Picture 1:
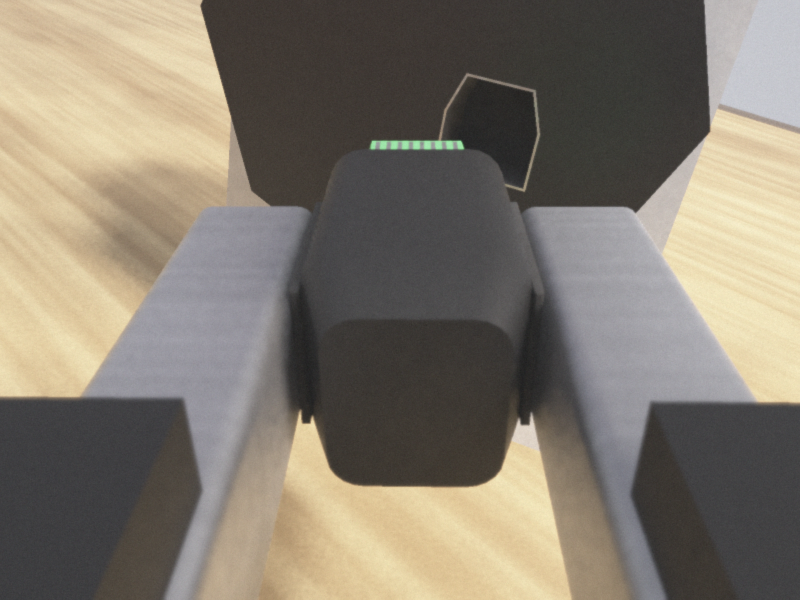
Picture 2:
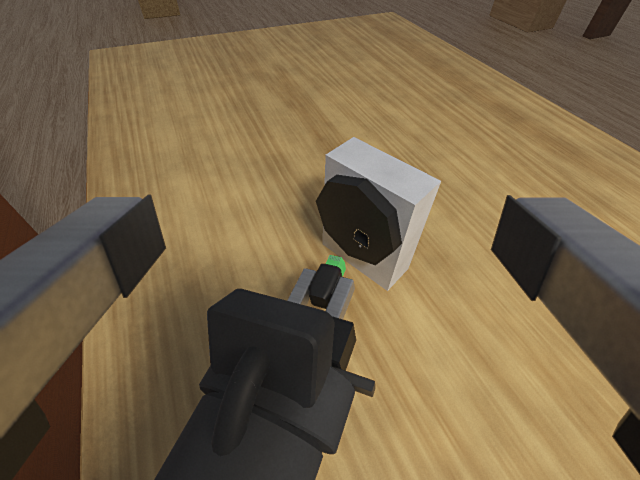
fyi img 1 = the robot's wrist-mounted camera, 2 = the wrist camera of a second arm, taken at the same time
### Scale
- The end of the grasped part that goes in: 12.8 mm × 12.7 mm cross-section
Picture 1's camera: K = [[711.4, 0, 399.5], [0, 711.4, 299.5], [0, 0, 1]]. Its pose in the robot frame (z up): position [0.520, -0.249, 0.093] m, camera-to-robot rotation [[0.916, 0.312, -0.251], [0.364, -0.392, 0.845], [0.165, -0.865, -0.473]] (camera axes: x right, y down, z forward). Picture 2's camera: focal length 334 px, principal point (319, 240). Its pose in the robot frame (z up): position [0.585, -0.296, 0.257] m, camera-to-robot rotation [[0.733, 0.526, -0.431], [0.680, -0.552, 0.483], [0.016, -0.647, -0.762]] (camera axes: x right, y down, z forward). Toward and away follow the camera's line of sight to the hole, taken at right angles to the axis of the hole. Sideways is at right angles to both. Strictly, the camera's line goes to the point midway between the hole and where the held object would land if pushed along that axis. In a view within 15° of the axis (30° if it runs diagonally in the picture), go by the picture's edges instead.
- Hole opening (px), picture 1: (489, 131)
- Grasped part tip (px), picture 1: (416, 198)
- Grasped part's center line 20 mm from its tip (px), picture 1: (415, 293)
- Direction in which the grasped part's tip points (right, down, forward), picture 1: [0.02, -0.51, 0.86]
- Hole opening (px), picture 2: (361, 238)
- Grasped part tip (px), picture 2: (336, 261)
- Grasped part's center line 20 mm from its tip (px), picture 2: (326, 283)
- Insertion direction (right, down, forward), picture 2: [0.68, -0.55, 0.48]
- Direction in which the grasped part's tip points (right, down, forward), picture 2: [0.38, -0.73, 0.58]
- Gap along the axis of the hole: 28 mm
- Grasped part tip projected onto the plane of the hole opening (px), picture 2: (361, 239)
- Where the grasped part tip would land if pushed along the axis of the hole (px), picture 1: (486, 143)

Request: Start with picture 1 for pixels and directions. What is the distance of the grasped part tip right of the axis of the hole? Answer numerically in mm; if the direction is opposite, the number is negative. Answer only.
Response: 0

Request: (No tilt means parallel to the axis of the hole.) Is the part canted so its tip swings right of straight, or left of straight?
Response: Left

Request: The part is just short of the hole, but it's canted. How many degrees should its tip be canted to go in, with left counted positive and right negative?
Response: -20°

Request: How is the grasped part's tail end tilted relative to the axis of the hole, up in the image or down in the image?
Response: Down

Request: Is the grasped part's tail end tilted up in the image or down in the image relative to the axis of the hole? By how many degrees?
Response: 6° down

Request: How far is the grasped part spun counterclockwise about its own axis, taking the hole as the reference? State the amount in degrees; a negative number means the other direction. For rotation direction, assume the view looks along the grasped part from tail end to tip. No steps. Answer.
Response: 10
